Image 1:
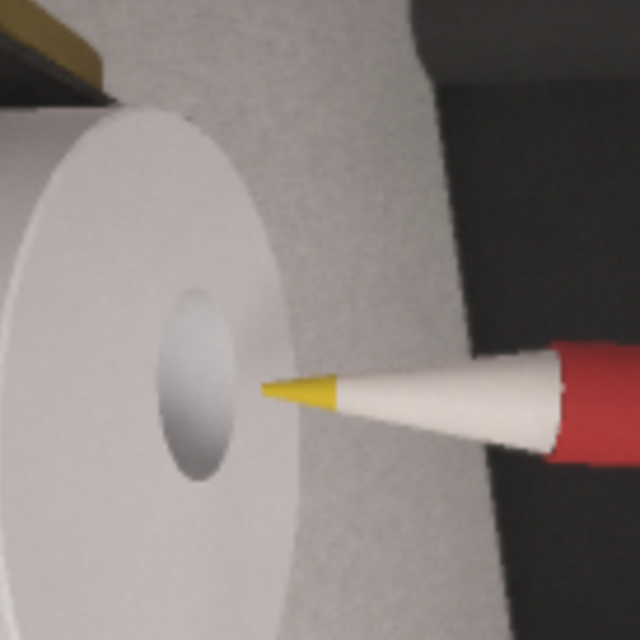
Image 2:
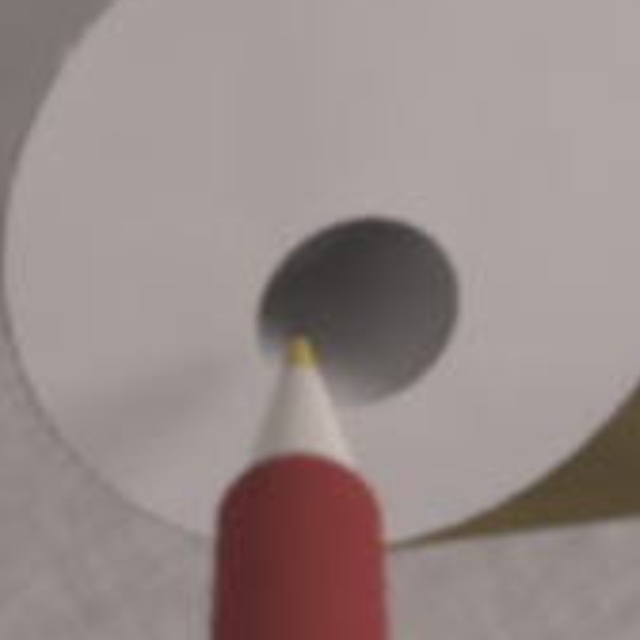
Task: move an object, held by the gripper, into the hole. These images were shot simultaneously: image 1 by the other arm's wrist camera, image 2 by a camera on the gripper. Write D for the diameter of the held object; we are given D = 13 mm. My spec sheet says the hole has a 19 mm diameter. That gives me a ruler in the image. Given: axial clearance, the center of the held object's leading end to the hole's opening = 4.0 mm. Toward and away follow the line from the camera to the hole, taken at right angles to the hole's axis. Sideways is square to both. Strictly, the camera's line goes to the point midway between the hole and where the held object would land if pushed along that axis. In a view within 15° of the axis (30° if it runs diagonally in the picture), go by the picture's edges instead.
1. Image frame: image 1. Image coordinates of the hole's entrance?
(200, 386)
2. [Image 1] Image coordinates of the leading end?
(262, 389)
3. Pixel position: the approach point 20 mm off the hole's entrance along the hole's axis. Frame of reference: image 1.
(397, 389)
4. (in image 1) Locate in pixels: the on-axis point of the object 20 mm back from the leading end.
(451, 397)
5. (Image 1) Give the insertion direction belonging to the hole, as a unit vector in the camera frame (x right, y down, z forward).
[-0.99, -0.04, 0.17]
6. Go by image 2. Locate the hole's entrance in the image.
(358, 314)
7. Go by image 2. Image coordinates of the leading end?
(299, 344)
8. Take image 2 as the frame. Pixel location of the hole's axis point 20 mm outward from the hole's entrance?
(427, 421)
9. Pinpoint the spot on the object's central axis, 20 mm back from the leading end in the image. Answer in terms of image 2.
(299, 457)
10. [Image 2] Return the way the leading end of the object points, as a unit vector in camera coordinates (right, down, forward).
[0.02, -0.49, 0.87]
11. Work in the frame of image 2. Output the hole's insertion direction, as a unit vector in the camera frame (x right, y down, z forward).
[-0.25, -0.49, 0.84]
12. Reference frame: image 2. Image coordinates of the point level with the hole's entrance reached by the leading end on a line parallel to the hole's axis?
(287, 324)
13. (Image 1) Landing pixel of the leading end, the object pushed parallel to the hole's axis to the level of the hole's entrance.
(226, 388)
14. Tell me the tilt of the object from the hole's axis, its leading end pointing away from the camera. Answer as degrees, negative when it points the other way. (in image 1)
-15
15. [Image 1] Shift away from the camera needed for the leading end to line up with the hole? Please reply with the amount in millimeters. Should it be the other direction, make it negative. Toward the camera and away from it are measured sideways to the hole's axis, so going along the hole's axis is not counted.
-6.7
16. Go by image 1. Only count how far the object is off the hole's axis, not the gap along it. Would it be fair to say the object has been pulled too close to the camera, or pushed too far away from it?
pushed
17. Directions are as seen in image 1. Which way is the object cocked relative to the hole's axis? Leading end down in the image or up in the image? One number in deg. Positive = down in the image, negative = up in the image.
-2
